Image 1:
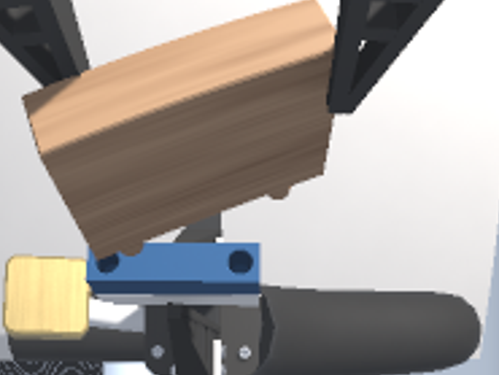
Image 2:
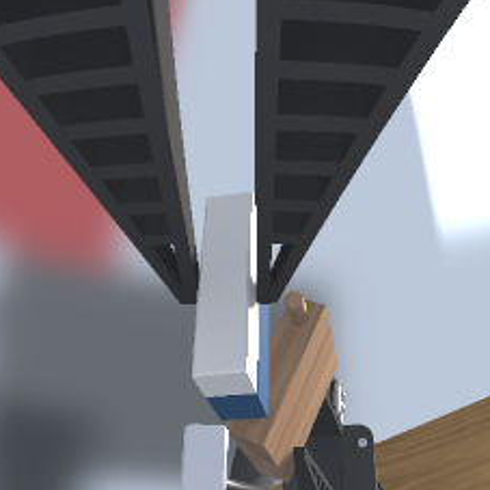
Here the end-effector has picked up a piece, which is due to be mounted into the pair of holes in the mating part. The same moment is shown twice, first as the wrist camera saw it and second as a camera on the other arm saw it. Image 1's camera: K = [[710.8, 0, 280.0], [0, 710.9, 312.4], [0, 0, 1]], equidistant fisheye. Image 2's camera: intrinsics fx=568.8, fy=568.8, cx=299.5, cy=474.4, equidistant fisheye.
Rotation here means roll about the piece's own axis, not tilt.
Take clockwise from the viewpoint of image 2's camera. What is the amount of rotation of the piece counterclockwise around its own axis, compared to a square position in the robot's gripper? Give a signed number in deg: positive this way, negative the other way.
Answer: -23
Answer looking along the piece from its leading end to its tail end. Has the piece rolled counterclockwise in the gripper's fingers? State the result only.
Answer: No
